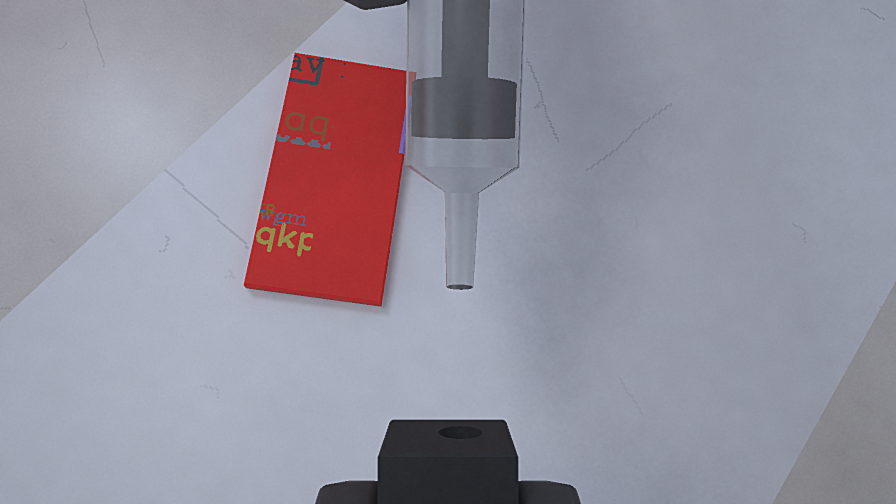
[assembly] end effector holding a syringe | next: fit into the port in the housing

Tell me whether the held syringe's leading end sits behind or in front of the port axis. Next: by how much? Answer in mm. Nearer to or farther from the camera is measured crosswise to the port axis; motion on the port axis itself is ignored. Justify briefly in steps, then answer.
Leading end at x=459, y=287, port at x=460, y=432
Gap along the axis ≈ 18.9 mm
Pushed straight in, it lands at x=459, y=445
Its miss has a component of 13.3 px toward the viewer
Scale that way ≈ 2.41 px/mm
Offset = 13.3 / 2.41 = 5.5 mm
=> In front, 5.5 mm
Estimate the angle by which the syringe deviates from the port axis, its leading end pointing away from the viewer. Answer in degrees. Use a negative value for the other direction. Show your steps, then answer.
Leading end at x=459, y=287
30 mm back along its center line: x=465, y=25
If it were straight, that would be at x=459, y=35
The difference has a component of 12.9 px toward the viewer
At about 3.05 px/mm, that's 12.9 / 3.05 = 4.2 mm
Its back end leans asin(4.2 / 30) = 8° that way, so its leading end points away from the viewer
=> 8
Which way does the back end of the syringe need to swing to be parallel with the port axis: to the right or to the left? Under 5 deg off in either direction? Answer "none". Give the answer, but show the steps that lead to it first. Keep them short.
Leading end at x=459, y=287
30 mm back along its center line: x=465, y=25
If it were straight, that would be at x=459, y=35
The difference has a component of 5.8 px to the right
At about 8.63 px/mm, that's 5.8 / 8.63 = 0.7 mm
Its back end leans asin(0.7 / 30) = 1° that way, so its leading end points to the left
=> none
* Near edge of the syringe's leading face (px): x=459, y=289
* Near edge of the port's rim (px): x=460, y=438
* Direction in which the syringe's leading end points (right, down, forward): [-0.02, 0.99, 0.14]
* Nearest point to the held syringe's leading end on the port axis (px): x=460, y=284
